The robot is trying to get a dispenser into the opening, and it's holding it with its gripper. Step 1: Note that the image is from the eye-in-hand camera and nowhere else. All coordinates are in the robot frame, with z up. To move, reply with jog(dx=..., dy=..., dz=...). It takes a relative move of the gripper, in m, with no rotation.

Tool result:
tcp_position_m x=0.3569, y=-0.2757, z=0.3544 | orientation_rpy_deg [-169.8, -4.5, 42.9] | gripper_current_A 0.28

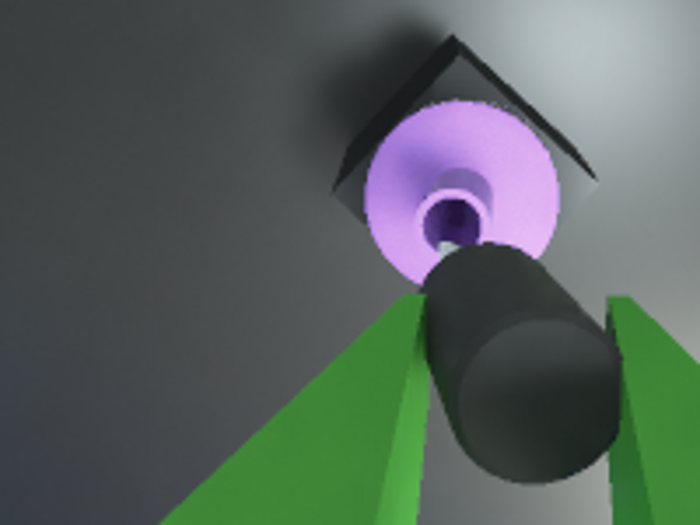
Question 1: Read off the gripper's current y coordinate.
-0.2757
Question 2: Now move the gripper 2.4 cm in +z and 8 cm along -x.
jog(dx=-0.0800, dy=0.0000, dz=0.0240)
